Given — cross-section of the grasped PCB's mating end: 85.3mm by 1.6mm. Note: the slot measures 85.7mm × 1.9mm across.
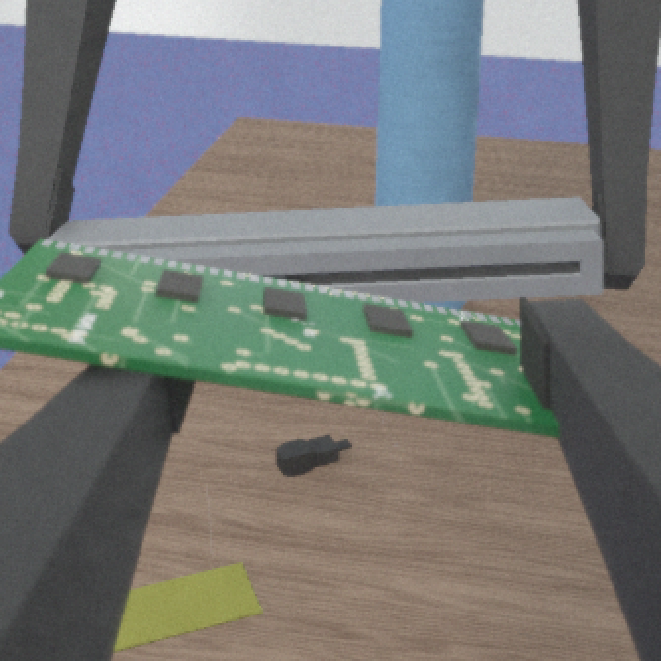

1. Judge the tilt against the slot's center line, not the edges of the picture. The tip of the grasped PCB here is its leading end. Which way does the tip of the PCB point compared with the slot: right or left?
Left

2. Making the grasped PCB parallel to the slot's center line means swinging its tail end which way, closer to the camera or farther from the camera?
Farther

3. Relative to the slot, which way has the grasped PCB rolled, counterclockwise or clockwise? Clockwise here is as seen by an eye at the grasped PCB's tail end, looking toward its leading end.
Clockwise

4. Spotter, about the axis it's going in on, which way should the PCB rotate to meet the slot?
Counterclockwise

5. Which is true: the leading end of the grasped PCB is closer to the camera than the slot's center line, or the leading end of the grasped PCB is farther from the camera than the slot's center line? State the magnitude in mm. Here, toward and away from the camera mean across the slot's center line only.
Closer, 4.2 mm

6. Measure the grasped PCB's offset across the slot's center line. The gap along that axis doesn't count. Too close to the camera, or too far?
Too close.

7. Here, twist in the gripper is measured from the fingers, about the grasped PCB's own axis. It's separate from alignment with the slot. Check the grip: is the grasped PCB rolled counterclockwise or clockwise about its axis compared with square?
Clockwise

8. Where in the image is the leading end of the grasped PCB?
[329, 292]

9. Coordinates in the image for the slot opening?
[322, 280]

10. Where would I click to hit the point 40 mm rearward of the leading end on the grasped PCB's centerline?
[352, 383]

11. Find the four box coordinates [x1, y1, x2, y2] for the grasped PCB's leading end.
[53, 240, 592, 342]

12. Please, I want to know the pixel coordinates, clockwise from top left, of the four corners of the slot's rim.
[74, 285], [569, 263], [569, 274], [75, 296]

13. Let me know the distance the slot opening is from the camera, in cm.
17.9 cm

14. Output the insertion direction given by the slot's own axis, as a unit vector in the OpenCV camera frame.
[0.00, -0.16, 0.99]

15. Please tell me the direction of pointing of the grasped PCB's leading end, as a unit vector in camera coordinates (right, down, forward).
[-0.08, -0.08, 0.99]

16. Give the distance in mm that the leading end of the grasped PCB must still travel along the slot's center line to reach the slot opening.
18.3 mm

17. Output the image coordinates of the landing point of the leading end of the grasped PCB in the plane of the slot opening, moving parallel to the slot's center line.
[330, 256]

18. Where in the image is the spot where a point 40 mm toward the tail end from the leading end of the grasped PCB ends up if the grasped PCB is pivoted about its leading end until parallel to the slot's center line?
[325, 411]
